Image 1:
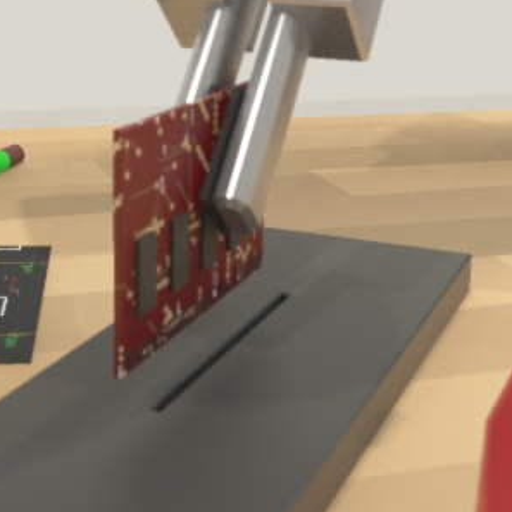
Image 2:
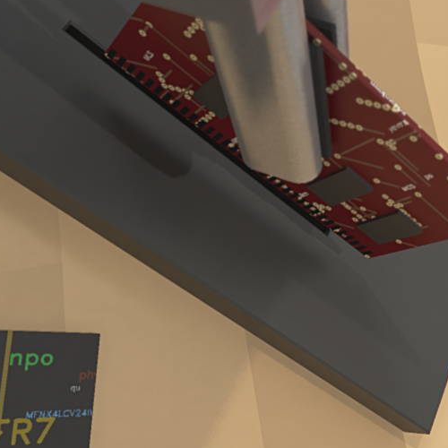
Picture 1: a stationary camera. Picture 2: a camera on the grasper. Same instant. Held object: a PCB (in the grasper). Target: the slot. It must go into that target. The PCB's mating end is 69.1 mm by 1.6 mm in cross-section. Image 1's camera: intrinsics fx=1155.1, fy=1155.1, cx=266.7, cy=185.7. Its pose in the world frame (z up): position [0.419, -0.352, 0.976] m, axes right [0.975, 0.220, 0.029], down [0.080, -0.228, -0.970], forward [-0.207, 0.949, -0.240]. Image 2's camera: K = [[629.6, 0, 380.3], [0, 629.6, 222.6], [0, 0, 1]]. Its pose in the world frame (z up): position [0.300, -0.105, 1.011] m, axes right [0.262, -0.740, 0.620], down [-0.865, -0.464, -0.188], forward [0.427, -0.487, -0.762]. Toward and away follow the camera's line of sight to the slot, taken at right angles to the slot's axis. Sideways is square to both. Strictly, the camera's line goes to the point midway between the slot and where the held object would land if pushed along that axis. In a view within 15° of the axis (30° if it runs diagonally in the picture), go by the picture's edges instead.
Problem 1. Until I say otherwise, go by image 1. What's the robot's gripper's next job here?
Move the PCB 6 mm right and 6 mm farther from the camera. Then guide it straight in.
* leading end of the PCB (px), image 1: [198, 315]
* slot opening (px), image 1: [229, 343]
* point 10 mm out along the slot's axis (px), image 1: [230, 297]
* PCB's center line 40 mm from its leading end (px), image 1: [201, 116]
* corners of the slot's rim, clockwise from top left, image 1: [151, 406], [280, 293], [288, 295], [161, 408]
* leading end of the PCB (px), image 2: [252, 165]
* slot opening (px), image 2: [213, 140]
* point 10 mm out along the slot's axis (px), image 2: [233, 126]
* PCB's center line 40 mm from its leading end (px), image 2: [367, 101]
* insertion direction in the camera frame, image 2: [-0.62, 0.19, 0.76]
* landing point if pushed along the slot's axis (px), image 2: [234, 175]
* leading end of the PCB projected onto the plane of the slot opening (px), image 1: [197, 354]
